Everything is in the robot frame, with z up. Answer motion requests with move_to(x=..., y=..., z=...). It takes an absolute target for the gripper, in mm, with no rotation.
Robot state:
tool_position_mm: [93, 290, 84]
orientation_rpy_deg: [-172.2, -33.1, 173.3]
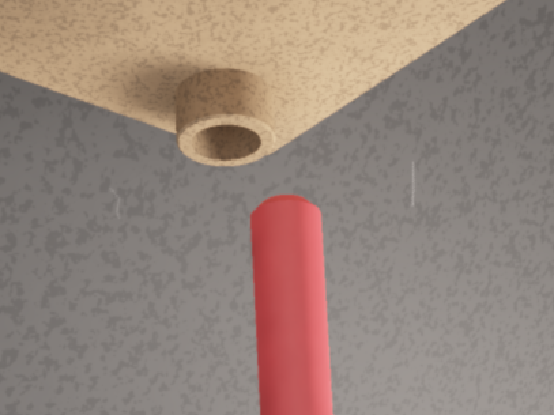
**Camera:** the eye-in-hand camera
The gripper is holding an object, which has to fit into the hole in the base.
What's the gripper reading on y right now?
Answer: 290
